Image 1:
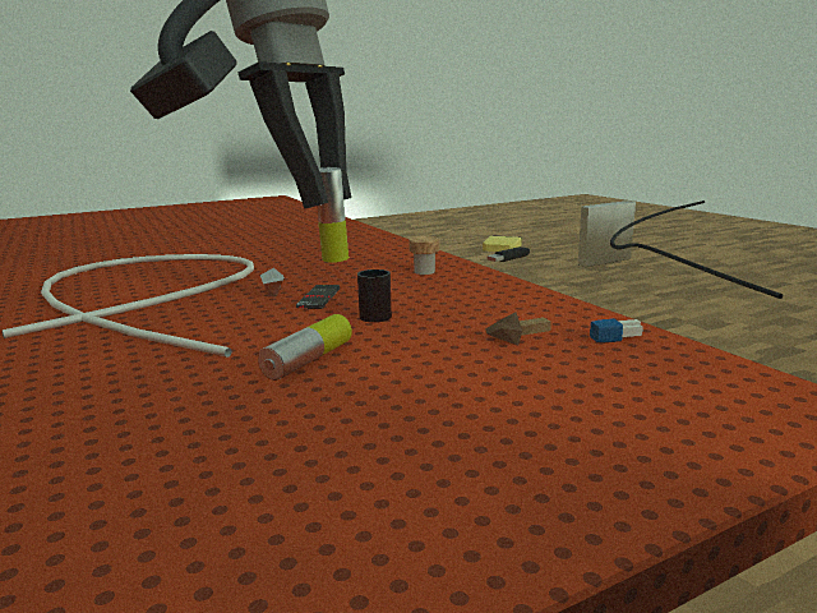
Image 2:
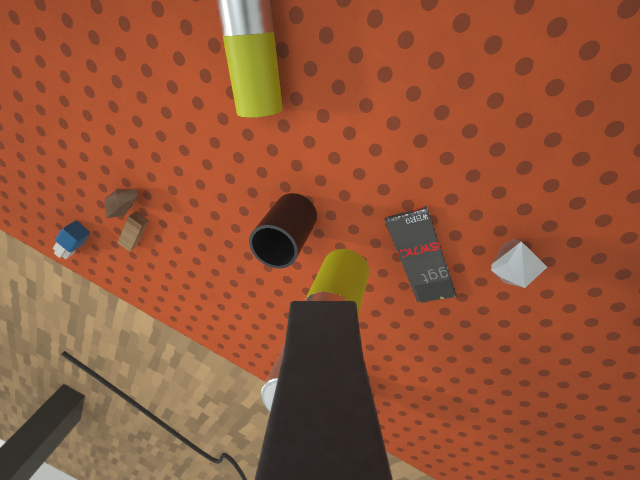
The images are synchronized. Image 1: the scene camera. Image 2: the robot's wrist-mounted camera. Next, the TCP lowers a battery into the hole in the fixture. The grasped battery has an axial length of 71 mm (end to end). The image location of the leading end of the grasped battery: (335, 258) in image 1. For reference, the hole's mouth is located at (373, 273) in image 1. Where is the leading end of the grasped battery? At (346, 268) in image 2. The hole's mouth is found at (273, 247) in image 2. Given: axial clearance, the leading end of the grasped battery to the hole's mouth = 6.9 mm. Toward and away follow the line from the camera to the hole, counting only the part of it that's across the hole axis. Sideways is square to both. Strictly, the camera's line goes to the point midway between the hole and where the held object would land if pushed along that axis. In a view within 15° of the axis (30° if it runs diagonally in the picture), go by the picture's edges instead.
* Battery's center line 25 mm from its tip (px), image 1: (332, 228)
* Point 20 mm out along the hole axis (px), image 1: (372, 247)
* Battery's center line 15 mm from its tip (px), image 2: (338, 288)
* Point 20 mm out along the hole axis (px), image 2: (256, 272)
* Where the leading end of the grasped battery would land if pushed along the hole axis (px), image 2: (348, 260)
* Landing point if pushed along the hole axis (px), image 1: (336, 267)
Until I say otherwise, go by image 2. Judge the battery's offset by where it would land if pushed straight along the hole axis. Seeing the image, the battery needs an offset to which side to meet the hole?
The left
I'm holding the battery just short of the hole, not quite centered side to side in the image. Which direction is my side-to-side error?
Rightward.
